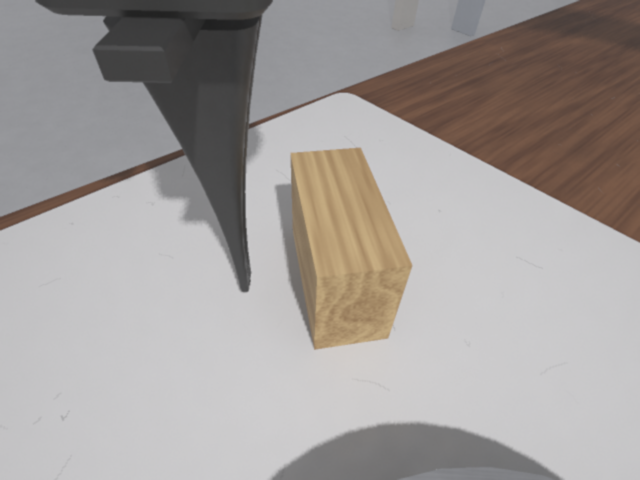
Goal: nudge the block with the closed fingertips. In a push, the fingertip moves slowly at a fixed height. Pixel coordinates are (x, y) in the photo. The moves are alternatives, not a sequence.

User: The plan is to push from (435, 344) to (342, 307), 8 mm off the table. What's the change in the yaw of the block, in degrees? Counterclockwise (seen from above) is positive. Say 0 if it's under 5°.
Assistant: -26

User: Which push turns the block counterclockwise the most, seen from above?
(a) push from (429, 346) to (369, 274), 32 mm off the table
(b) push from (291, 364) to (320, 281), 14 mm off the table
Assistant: (b)

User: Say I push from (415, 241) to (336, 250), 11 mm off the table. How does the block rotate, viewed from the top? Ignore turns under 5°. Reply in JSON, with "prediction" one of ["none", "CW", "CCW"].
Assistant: {"prediction": "CCW"}

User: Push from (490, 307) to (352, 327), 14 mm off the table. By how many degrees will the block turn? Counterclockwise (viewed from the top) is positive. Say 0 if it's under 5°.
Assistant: -23

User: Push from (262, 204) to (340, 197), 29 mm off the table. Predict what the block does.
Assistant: It slides, and turns clockwise by about 30° (seen from above).

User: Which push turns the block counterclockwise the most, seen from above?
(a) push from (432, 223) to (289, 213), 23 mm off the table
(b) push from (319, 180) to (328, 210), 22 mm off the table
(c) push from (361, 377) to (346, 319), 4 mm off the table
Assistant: (a)
